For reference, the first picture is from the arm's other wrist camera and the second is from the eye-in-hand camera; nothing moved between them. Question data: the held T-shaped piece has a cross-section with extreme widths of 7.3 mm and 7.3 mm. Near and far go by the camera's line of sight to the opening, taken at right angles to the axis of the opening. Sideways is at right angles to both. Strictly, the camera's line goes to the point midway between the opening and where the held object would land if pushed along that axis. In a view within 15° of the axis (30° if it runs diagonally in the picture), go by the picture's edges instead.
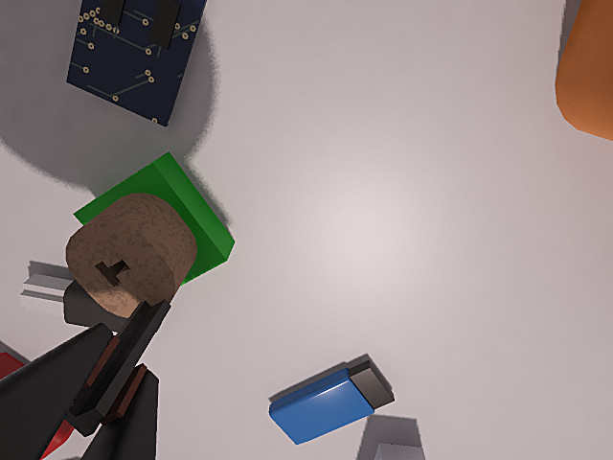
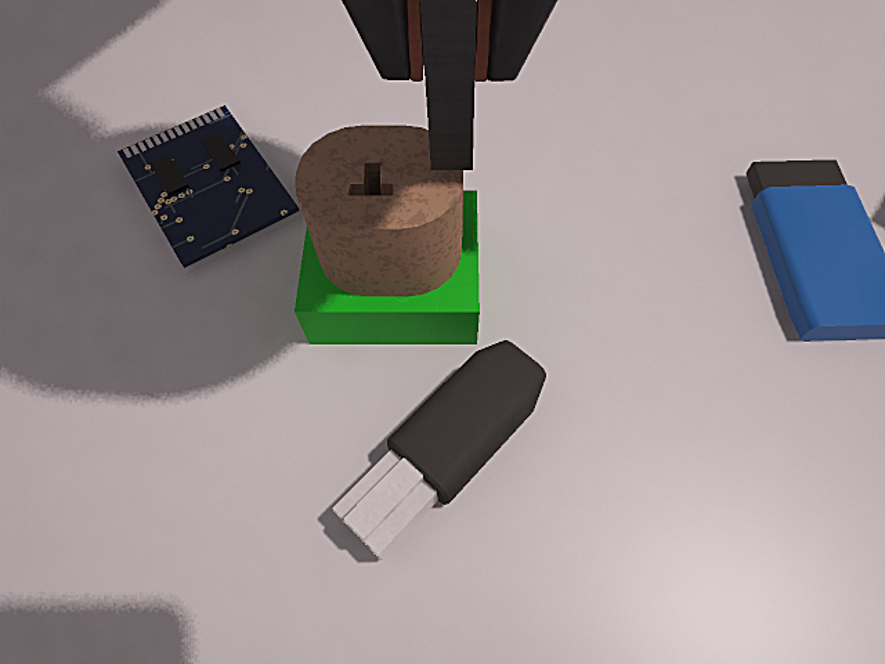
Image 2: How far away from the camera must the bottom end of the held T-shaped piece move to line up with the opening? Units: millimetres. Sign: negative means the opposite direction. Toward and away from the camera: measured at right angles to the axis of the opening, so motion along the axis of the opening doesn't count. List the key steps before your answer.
Image 2: leading end at (451, 154), opening at (371, 178)
Image 1: leading end at (157, 308), opening at (115, 270)
Let g be the gap along the axis, d the offset away from image 2's camera, and s the offset to the right in image 2
s ≈ 14.5 mm
In image 2 it looks 2.1 mm out along the axis: 0.69 g + 0.72 d - 0.07 s = 2.1
In image 1 it looks 1.3 mm out along the axis: 0.63 g - 0.77 d + 0.12 s = 1.3
Solving: g = 2.1 mm, d = 2.3 mm
Final answer: -2.3
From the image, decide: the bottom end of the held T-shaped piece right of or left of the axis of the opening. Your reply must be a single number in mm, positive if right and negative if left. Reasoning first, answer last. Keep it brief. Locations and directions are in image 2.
Leading end at (451, 154), opening at (371, 178)
Gap along the axis ≈ 2.1 mm
Pushed straight in, it lands at (451, 162)
Its miss has a component of 81.2 px right
Scale that way ≈ 5.59 px/mm
Offset = 81.2 / 5.59 = 14.5 mm
Final answer: +14.5
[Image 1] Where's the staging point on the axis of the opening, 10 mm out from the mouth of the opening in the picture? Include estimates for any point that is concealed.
(96, 291)
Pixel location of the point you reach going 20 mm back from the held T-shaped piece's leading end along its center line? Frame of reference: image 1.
(124, 359)
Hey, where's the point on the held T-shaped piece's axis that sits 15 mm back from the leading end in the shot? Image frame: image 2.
(450, 83)
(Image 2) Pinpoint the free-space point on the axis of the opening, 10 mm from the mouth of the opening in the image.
(364, 135)
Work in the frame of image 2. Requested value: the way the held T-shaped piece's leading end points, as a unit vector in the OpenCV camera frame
[0.02, 0.45, 0.89]
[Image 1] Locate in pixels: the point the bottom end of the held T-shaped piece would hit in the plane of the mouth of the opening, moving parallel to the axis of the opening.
(160, 303)
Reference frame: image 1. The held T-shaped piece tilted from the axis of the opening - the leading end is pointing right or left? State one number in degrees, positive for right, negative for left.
+1
